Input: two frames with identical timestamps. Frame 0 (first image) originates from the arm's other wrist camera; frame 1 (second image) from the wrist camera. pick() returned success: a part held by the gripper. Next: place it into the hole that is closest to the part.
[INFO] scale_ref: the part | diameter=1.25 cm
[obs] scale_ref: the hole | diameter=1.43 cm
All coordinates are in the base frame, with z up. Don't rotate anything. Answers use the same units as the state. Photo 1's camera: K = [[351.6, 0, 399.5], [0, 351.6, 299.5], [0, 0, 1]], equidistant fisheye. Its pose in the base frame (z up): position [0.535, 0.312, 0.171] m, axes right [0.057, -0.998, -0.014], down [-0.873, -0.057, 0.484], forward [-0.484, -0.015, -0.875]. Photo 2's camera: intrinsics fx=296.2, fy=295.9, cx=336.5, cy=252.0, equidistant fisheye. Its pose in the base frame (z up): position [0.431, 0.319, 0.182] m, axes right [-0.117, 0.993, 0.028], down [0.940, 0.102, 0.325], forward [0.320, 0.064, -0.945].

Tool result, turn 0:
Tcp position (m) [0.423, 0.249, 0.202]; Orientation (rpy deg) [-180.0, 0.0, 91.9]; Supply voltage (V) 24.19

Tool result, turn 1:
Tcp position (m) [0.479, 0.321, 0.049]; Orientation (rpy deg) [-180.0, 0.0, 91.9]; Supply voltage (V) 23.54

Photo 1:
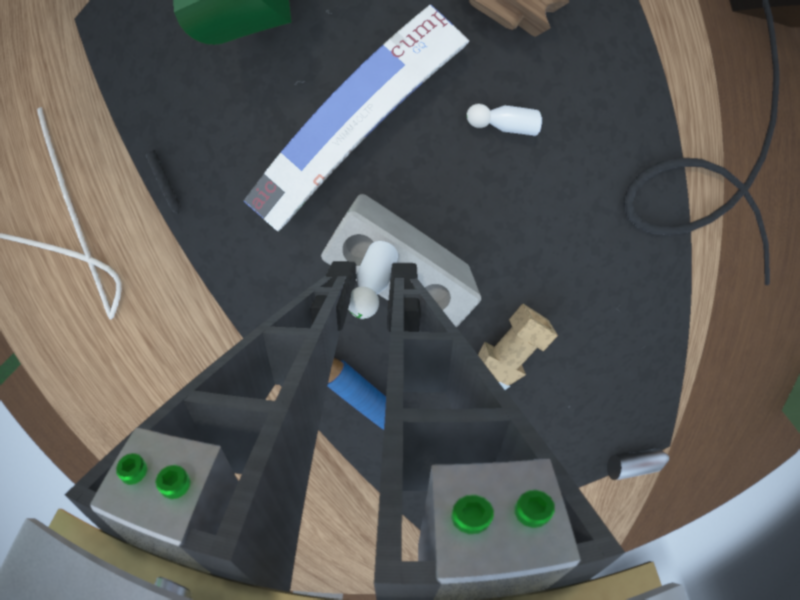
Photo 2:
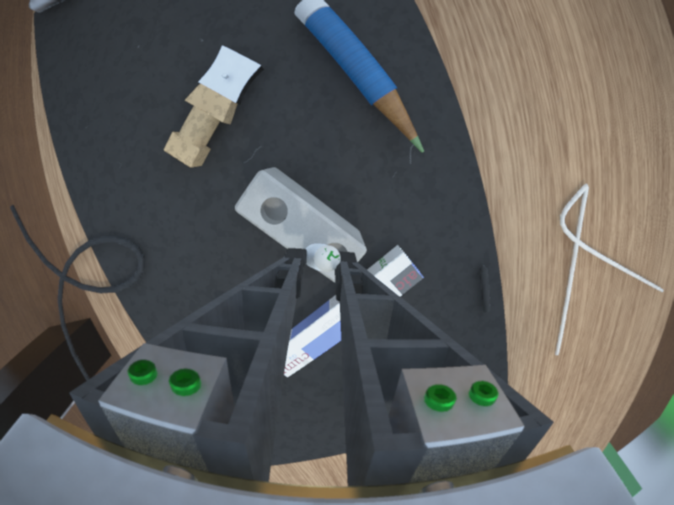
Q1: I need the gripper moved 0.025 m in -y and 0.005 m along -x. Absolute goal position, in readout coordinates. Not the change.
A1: [0.474, 0.296, 0.049]
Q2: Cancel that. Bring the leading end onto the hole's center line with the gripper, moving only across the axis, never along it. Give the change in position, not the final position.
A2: [0.000, 0.010, 0.000]
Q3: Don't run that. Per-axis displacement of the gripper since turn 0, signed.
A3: [0.056, 0.072, -0.153]
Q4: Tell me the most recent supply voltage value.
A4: 23.54 V
